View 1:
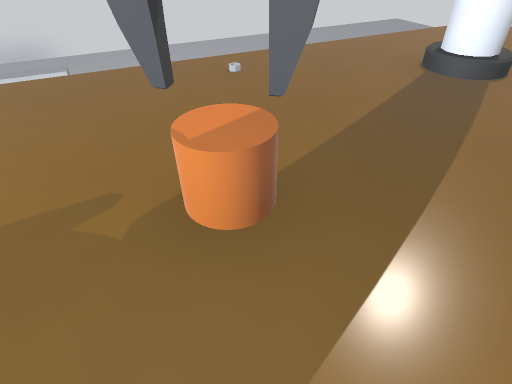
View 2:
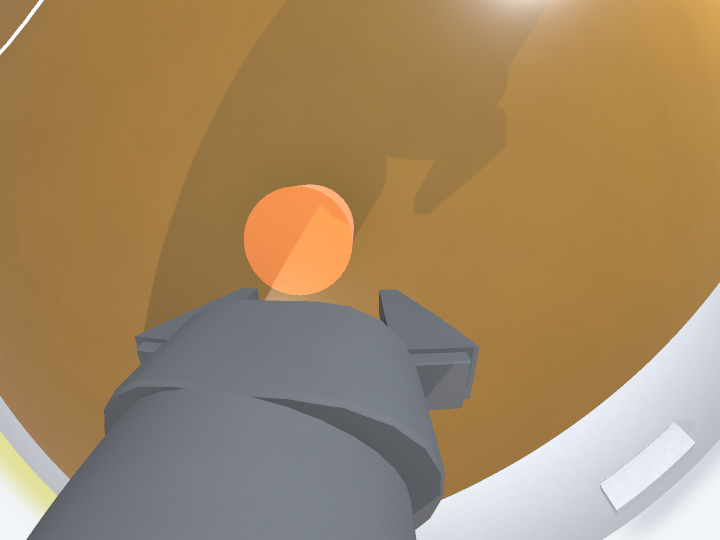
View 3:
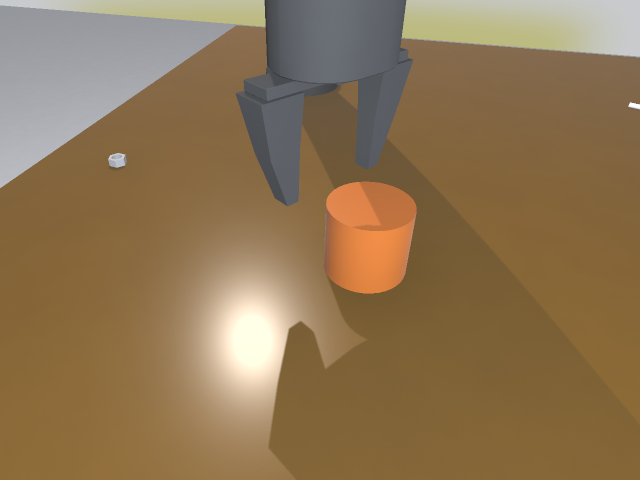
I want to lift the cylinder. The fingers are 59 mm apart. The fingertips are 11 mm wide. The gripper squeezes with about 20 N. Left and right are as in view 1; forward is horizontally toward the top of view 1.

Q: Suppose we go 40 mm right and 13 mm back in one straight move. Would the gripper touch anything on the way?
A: No.
